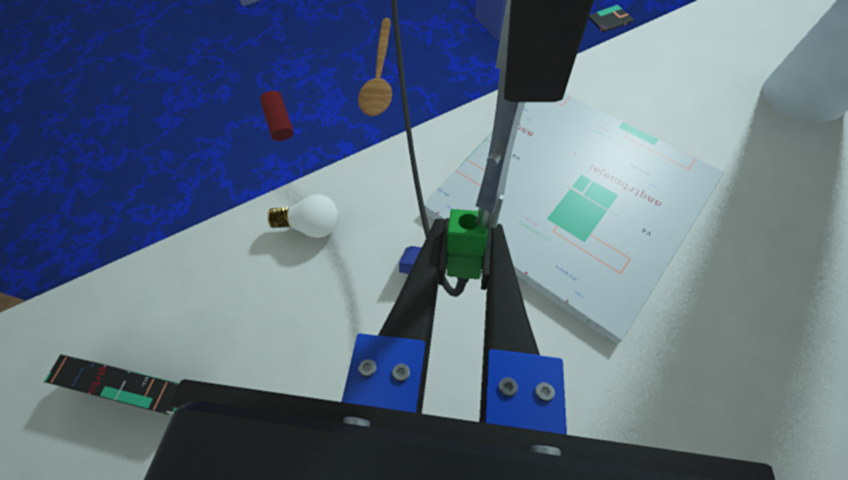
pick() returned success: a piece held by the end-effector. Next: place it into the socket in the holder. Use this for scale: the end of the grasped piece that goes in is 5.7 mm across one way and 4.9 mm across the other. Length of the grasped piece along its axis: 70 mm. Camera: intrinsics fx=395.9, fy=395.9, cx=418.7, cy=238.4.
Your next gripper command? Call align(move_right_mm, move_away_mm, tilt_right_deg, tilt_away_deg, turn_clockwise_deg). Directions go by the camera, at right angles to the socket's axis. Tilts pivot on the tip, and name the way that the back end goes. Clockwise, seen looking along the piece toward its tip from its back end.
align(-4.5, 0.3, -3, 0, -22)
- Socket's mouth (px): (468, 221)
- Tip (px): (485, 222)
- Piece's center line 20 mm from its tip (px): (497, 166)
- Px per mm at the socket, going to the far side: 2.8
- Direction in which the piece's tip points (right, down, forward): [-0.01, 0.60, 0.80]
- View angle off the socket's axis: 40°
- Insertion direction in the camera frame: [0.04, 0.61, 0.80]
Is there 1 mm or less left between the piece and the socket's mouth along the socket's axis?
Yes
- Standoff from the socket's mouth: 0.8 mm
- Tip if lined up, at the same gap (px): (468, 219)
